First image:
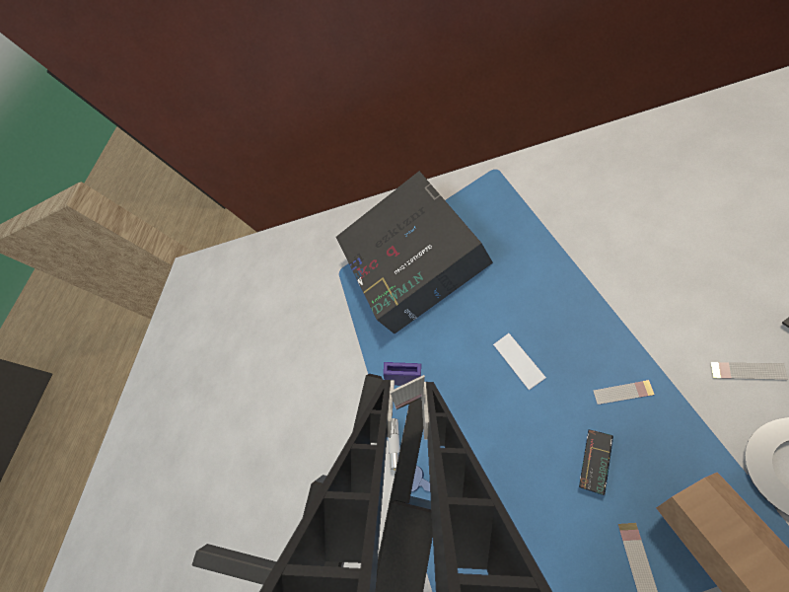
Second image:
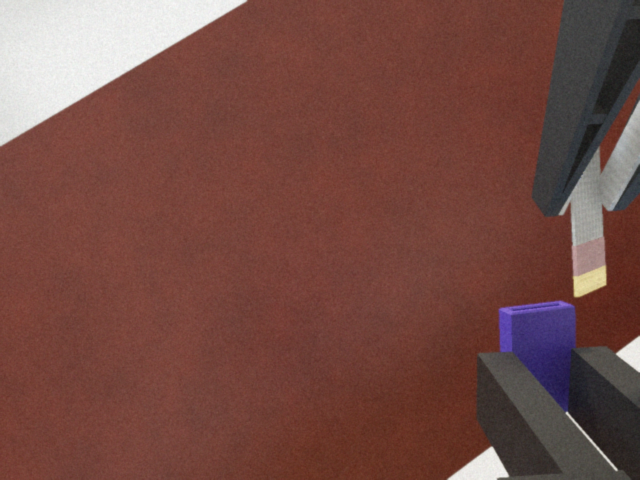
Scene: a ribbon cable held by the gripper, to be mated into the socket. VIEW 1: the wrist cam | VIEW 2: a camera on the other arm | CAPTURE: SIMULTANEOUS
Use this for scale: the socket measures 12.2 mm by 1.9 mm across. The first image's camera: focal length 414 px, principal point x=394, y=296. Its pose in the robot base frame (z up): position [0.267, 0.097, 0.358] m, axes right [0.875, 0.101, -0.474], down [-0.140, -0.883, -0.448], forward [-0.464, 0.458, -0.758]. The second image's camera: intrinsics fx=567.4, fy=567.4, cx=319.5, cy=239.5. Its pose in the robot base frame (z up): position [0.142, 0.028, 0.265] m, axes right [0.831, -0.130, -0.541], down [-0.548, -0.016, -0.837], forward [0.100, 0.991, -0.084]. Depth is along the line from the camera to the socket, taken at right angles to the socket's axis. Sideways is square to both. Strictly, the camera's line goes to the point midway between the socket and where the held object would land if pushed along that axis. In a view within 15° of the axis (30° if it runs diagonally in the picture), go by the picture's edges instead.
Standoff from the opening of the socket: 6.2 mm
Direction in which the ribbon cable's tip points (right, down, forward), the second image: [0.11, 0.99, 0.13]
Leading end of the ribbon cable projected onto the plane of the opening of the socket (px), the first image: x=409, y=404
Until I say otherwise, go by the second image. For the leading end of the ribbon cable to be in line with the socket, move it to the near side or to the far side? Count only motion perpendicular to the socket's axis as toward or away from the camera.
Far side
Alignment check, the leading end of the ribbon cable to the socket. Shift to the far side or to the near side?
Far side
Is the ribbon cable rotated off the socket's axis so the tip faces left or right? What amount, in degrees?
1.9 degrees right
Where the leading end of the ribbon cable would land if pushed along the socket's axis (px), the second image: x=591, y=320
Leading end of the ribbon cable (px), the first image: x=409, y=402
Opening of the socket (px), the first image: x=402, y=368
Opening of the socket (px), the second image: x=536, y=306
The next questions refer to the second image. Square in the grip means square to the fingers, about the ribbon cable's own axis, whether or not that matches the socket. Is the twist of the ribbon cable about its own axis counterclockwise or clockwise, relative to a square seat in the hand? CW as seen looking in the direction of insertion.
Counterclockwise
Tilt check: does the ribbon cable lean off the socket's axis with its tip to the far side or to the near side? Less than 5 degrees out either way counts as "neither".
neither
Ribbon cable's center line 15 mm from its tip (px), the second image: x=587, y=215
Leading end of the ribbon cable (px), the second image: x=590, y=290
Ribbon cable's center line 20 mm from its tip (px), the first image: x=408, y=394
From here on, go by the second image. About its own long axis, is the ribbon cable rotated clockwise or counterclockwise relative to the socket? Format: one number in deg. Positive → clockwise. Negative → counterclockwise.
-27.5
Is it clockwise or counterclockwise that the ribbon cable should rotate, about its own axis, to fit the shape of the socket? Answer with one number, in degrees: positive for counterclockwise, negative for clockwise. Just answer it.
-27.5
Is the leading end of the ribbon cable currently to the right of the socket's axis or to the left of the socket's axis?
Right
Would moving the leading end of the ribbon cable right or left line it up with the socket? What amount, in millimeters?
10.6 mm left
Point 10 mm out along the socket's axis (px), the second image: x=535, y=262
